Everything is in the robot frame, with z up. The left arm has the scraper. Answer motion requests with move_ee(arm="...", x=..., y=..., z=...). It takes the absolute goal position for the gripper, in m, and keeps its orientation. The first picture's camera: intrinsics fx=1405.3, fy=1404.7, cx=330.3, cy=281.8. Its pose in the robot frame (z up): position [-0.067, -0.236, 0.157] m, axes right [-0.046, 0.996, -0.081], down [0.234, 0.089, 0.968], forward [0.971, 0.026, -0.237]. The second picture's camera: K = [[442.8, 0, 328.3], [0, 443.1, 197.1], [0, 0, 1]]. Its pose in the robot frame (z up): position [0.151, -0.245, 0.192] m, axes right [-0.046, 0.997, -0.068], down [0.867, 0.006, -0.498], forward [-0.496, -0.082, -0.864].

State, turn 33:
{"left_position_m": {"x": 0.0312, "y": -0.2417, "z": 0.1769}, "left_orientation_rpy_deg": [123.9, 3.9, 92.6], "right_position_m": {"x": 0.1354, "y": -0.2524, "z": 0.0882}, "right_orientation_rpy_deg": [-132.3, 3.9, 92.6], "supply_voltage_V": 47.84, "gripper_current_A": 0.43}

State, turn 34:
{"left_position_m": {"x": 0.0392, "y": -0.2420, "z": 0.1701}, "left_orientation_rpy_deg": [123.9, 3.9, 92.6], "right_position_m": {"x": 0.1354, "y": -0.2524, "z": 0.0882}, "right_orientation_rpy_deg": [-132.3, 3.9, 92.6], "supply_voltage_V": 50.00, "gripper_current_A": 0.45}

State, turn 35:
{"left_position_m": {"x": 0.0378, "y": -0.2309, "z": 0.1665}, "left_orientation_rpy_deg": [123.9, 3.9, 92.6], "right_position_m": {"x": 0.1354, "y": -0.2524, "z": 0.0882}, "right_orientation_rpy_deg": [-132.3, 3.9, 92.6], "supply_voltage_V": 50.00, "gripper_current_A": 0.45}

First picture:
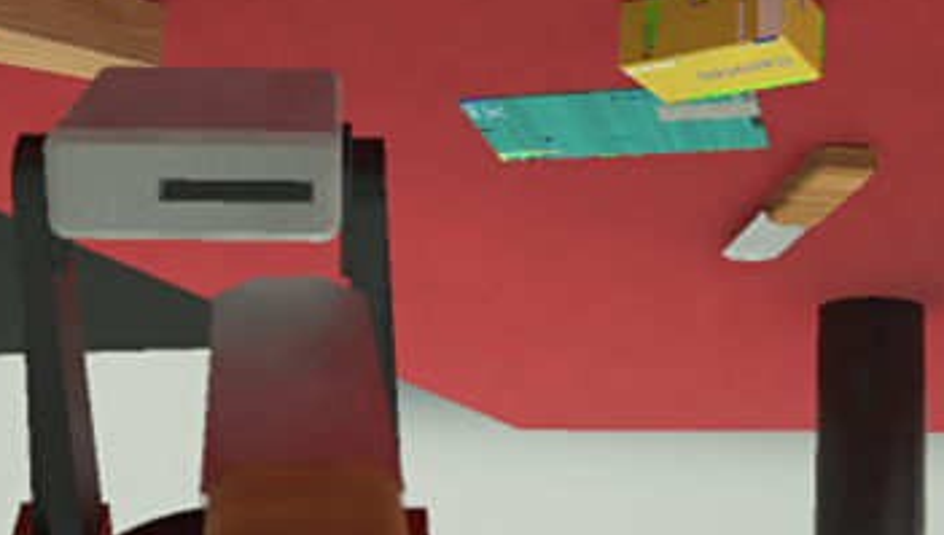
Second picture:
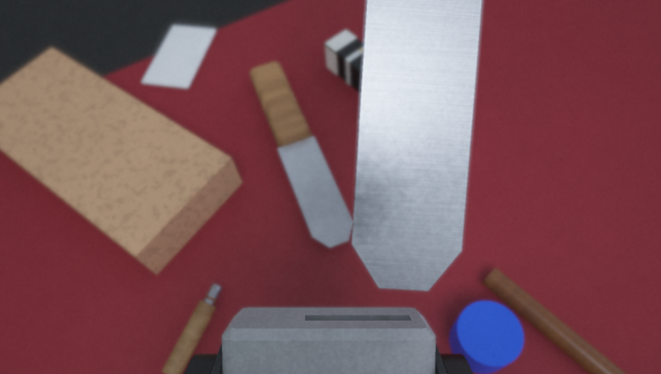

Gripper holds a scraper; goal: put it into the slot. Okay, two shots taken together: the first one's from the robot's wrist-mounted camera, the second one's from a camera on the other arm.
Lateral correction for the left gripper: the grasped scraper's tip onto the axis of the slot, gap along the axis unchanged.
move_ee(arm="left", x=0.0326, y=-0.2396, z=0.1588)
